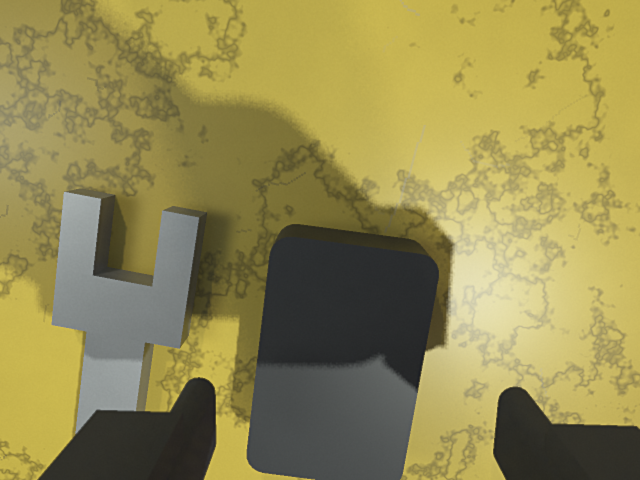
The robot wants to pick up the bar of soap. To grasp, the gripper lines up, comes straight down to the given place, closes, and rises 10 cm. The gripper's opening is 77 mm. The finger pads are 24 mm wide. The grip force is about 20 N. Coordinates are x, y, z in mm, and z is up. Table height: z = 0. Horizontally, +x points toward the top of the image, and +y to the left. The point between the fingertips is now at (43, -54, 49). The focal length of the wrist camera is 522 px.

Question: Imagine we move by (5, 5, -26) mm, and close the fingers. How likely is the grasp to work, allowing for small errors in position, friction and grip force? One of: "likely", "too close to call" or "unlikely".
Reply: too close to call
